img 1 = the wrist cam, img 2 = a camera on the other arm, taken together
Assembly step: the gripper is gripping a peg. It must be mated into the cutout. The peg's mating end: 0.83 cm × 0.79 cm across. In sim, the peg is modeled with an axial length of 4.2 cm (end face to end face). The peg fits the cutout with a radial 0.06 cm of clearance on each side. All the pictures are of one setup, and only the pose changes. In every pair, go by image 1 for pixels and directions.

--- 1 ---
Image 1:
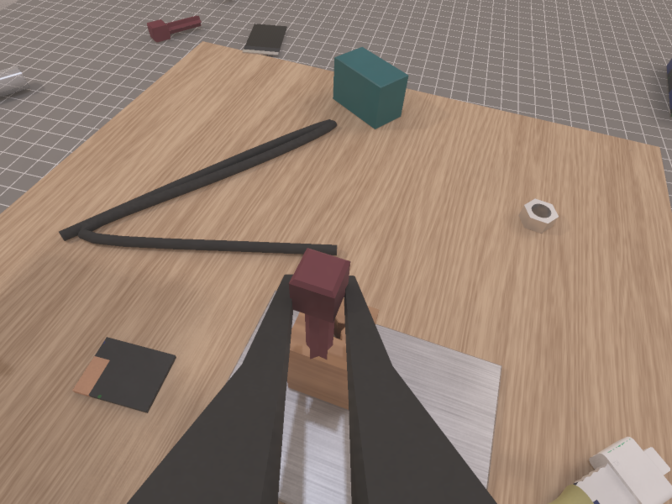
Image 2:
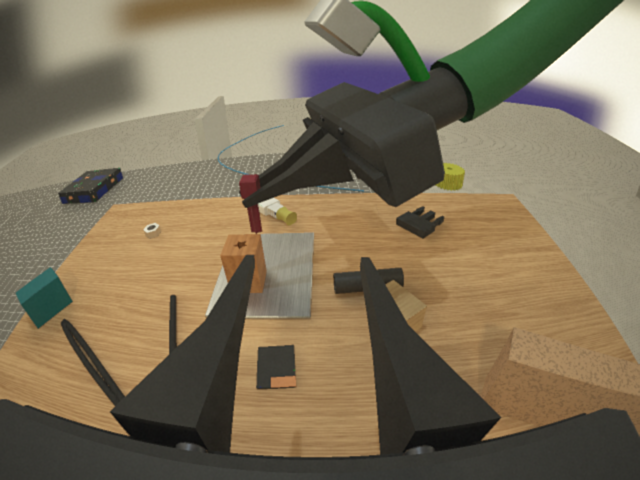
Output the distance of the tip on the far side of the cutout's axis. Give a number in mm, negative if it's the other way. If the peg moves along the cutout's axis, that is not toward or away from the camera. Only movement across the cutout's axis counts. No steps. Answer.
-13

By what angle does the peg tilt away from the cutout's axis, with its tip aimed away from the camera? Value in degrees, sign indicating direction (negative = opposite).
0

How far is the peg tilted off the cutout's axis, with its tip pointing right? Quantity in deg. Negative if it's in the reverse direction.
0

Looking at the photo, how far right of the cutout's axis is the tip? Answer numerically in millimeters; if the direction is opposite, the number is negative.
-4

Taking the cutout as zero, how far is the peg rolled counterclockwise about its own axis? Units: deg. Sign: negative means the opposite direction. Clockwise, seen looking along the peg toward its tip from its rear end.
0

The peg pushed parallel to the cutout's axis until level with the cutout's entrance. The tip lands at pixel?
(318, 363)

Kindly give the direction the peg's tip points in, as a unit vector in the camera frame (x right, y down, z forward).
[-0.04, 0.61, 0.79]

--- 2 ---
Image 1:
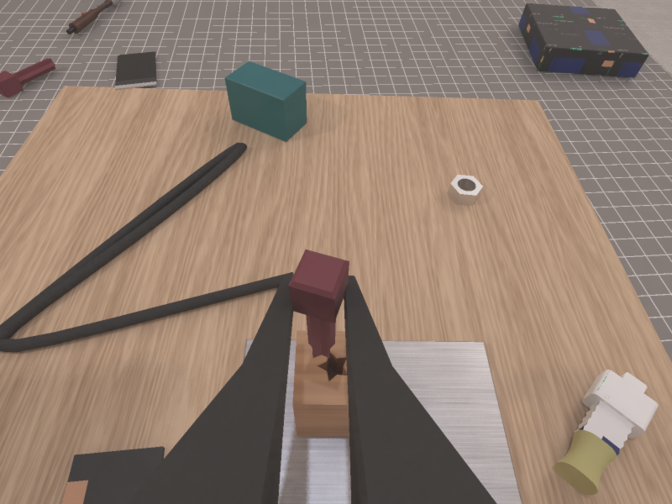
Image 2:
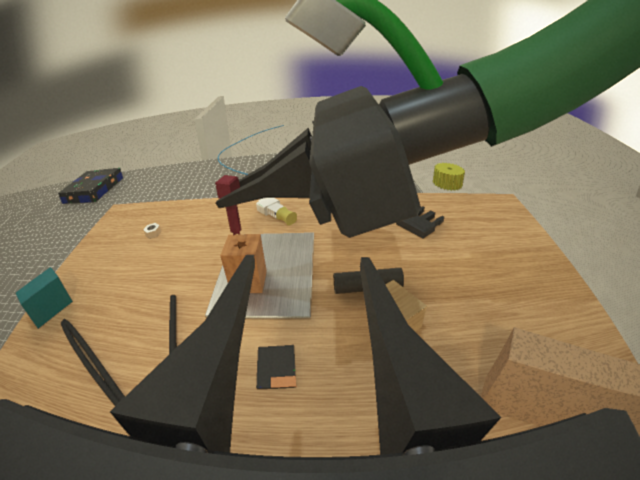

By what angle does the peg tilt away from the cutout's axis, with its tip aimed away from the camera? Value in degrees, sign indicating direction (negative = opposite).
1

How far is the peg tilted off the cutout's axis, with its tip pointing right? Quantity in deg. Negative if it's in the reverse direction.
1

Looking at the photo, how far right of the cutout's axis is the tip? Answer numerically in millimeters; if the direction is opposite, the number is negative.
-4

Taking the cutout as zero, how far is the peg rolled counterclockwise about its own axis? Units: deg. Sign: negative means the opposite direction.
-18

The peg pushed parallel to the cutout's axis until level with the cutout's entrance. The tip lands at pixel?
(321, 365)

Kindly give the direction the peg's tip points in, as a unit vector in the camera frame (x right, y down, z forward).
[-0.02, 0.60, 0.80]

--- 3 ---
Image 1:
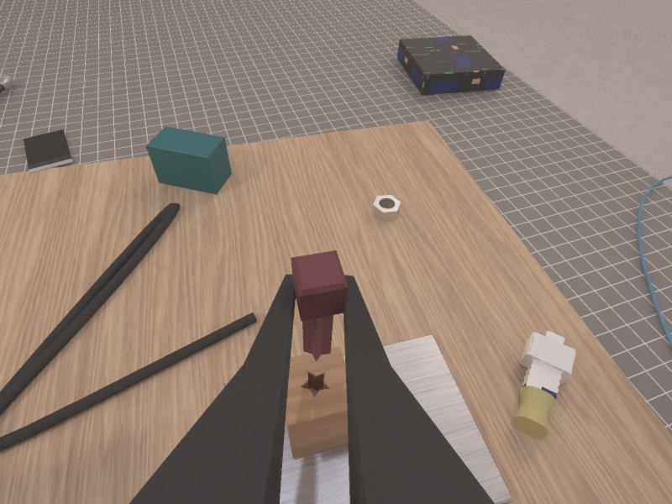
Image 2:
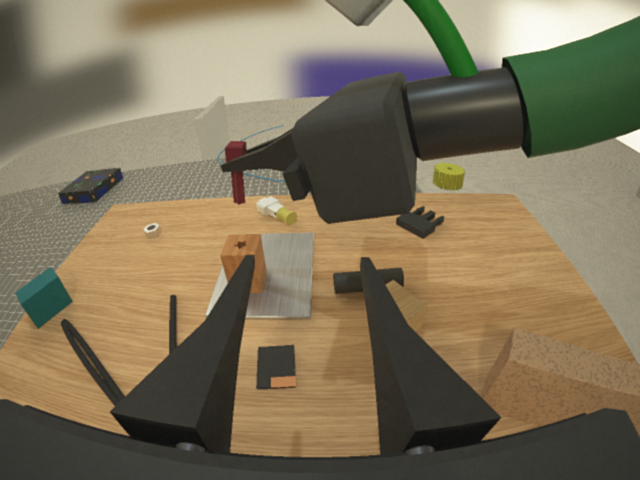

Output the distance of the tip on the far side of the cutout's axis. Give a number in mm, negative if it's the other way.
-5

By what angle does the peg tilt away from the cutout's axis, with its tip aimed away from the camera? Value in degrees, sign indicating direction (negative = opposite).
4

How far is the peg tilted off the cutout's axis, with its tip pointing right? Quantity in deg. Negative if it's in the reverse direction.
-1

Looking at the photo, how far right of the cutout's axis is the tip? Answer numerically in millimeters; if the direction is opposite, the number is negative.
1

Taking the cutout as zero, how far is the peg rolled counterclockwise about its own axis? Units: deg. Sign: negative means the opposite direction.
-2

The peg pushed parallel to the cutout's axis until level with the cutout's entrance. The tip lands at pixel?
(318, 396)

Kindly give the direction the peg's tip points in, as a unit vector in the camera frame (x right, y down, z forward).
[-0.04, 0.61, 0.79]
